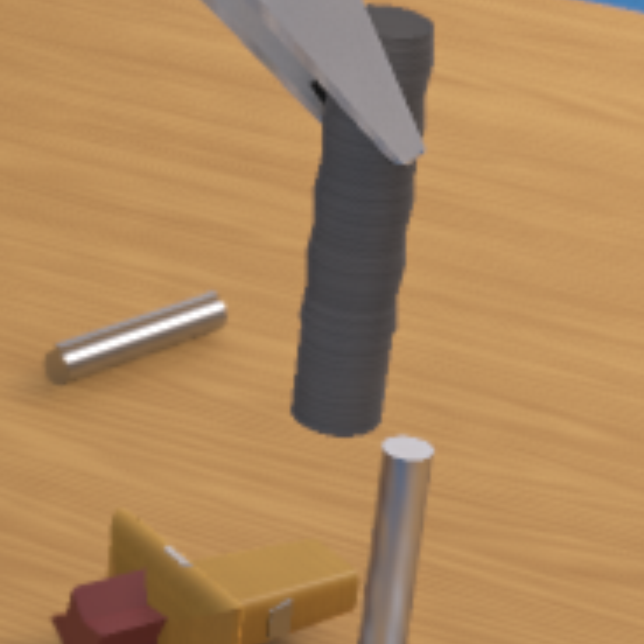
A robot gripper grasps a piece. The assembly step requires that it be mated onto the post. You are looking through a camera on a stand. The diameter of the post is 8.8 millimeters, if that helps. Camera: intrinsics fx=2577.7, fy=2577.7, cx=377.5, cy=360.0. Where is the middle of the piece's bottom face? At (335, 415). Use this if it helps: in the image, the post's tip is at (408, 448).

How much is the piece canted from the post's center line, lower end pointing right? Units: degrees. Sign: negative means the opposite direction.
-1

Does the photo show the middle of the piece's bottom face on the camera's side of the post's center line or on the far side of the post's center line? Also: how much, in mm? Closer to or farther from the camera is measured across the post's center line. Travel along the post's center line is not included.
camera's side, 1 mm

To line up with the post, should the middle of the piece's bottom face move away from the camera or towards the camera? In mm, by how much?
away, 1 mm

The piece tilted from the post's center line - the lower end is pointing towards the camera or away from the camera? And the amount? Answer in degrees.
away, 2°

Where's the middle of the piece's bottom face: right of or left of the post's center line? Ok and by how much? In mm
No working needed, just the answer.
left, 13 mm
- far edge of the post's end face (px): (409, 436)
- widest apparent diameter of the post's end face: 52 px
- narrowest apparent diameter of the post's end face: 23 px
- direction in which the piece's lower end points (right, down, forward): [-0.12, 0.89, 0.44]
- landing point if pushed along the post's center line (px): (332, 442)
